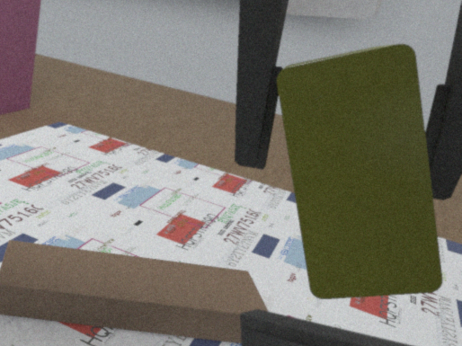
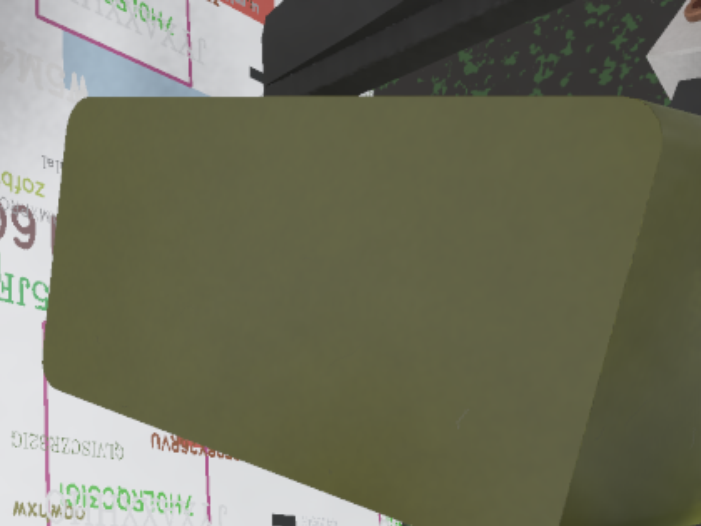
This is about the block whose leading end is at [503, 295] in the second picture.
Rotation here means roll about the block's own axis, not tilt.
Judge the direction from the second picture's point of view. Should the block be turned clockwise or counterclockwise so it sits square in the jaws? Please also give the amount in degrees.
Counterclockwise, 19°
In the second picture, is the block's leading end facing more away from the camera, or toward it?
Away
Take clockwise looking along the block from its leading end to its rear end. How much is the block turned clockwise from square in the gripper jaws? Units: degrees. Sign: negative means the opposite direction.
-19
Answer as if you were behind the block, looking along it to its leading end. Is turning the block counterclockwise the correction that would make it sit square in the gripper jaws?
Yes
